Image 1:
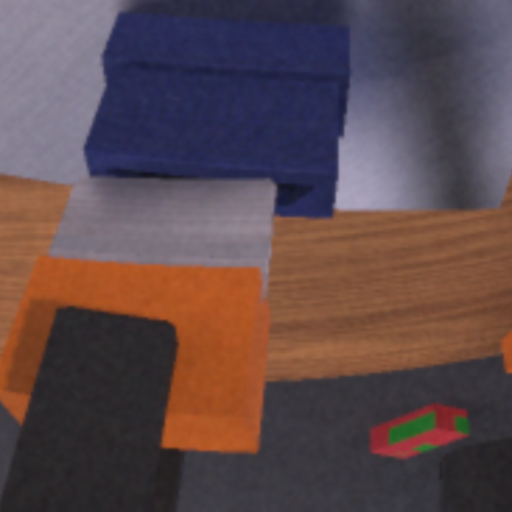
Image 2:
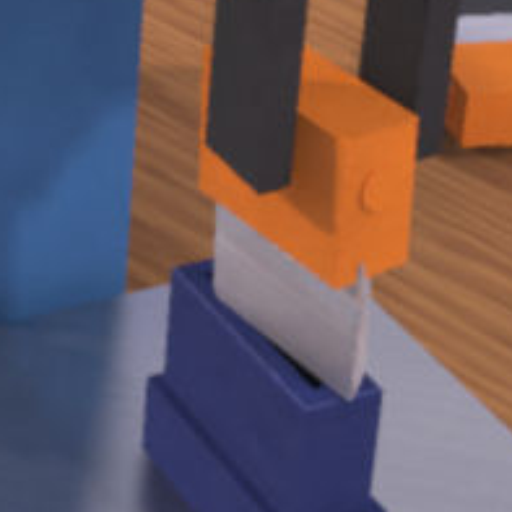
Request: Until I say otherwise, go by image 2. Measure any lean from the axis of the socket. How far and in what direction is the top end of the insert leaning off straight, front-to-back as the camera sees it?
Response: 1.8° toward the camera
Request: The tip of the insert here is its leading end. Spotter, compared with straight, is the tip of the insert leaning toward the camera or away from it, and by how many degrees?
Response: Away from the camera, 1.8°
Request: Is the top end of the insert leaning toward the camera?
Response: Yes
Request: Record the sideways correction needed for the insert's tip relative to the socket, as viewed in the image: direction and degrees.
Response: Left, 2.5°
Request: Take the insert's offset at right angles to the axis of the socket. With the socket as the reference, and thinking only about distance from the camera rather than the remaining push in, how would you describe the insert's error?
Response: Closer to the camera than the target
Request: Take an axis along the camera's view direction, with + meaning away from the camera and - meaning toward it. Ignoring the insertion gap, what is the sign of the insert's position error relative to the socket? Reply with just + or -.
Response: -
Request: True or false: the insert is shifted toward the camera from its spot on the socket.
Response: True
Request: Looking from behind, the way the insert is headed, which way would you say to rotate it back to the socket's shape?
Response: Clockwise.
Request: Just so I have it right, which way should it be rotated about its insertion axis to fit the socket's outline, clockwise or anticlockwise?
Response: Clockwise
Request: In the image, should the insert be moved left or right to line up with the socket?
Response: Left
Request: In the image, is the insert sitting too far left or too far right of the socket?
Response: Right
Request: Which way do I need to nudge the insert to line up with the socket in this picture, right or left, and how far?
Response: Left, 3.4 mm
